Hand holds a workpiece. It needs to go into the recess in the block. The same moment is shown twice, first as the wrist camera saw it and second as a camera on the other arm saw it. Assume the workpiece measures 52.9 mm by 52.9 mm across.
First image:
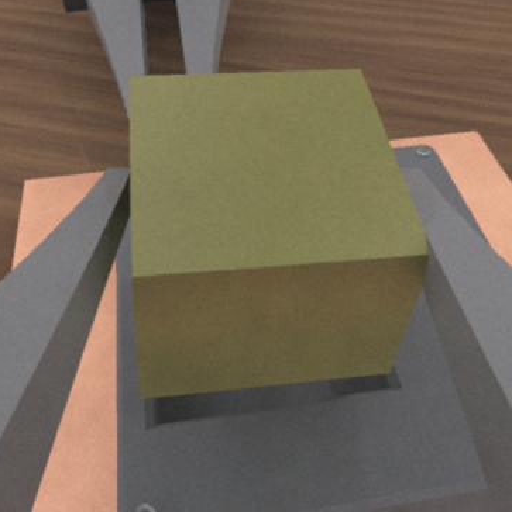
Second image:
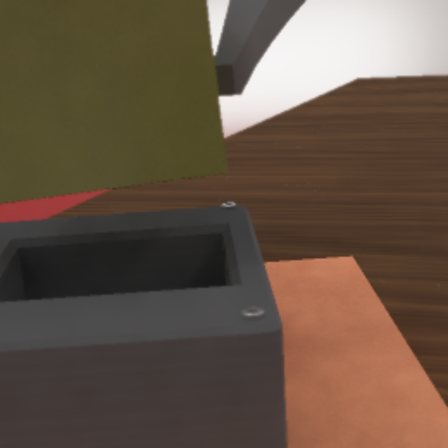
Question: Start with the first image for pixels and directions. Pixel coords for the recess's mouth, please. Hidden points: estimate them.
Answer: (256, 305)
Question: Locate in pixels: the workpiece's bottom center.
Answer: (250, 279)
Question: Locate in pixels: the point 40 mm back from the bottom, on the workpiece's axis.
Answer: (264, 160)
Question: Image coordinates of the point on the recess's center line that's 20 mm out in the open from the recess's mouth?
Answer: (255, 250)
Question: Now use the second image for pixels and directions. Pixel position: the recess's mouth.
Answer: (113, 259)
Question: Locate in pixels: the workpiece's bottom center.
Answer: (116, 180)
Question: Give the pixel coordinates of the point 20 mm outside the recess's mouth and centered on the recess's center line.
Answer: (104, 176)
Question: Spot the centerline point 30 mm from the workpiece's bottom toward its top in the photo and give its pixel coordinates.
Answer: (97, 50)
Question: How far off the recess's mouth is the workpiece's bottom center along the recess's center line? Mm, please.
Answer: 17.6 mm
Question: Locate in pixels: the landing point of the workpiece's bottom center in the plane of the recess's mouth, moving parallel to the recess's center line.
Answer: (124, 252)
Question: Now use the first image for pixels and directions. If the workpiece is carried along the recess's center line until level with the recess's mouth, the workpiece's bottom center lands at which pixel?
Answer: (251, 327)
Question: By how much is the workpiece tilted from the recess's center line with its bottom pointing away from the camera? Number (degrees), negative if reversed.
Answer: 6
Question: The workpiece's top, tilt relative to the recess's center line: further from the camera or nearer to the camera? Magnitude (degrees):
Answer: nearer, 6°
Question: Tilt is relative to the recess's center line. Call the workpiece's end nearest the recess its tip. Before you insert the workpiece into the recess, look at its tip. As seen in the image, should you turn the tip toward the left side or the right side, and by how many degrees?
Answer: The right side, 4 degrees
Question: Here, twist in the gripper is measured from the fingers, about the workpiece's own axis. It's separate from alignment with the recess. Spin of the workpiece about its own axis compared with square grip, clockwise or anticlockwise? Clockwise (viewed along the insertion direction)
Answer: anticlockwise
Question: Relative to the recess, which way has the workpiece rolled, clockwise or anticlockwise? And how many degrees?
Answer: clockwise, 1°
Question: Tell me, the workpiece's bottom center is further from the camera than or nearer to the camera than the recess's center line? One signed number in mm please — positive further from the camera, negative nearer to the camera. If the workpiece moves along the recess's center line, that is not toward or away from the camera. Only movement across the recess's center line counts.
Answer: -6.8
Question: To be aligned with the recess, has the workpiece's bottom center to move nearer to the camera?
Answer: no
